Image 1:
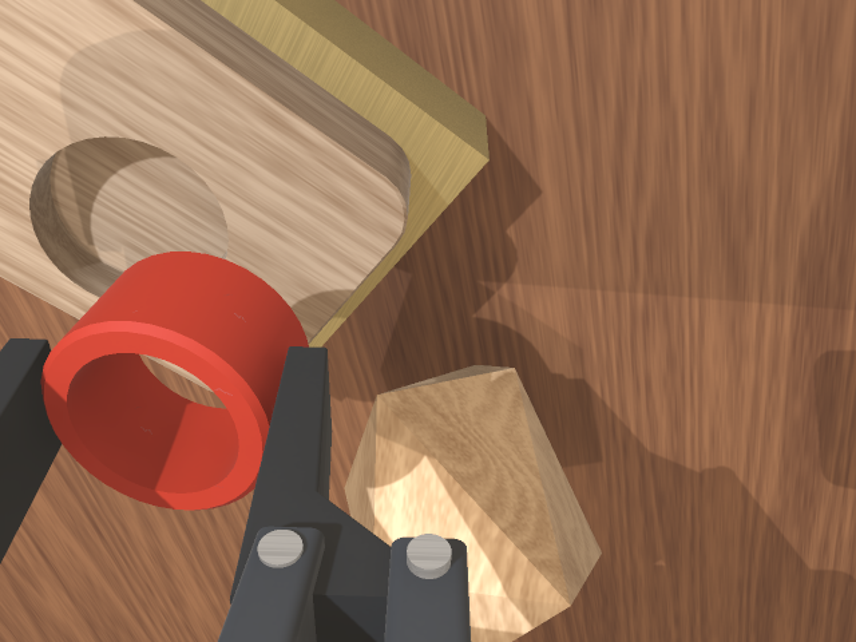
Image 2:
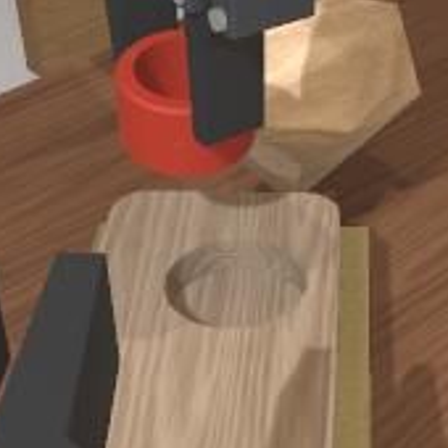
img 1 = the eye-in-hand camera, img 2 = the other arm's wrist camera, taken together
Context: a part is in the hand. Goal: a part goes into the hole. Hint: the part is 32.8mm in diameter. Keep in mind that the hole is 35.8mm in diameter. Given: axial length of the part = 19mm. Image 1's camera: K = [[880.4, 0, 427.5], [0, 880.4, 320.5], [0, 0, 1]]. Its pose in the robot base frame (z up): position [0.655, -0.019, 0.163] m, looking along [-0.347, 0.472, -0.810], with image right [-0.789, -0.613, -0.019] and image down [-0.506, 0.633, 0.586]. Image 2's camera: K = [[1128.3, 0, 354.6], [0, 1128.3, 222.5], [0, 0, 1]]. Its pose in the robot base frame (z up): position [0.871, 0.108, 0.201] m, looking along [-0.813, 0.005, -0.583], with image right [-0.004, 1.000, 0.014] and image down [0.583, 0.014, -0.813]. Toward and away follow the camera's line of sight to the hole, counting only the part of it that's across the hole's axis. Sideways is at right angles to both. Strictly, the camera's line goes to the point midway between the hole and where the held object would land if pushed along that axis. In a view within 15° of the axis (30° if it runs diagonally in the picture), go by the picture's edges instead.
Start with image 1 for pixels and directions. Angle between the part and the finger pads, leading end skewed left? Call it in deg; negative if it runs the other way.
-9
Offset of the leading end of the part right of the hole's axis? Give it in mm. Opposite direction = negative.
19.2
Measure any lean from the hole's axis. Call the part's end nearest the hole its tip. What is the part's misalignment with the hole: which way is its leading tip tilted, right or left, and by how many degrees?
Right, 9 degrees
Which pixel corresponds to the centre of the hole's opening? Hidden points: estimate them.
(129, 228)
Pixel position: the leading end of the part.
(207, 345)
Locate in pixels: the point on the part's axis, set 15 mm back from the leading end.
(166, 406)
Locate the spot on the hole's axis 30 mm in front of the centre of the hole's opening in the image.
(73, 325)
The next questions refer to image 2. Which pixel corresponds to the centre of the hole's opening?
(236, 281)
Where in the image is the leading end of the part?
(188, 131)
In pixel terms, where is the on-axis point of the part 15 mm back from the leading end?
(186, 82)
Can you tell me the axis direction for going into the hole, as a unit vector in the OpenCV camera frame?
[-0.01, 0.81, 0.58]
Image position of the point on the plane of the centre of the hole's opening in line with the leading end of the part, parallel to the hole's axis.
(197, 238)
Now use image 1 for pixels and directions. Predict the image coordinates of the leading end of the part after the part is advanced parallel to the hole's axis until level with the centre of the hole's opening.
(247, 236)
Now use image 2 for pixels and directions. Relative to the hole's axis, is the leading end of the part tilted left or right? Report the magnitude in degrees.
left, 2°
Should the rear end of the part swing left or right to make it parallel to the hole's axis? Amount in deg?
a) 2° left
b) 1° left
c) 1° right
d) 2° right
a
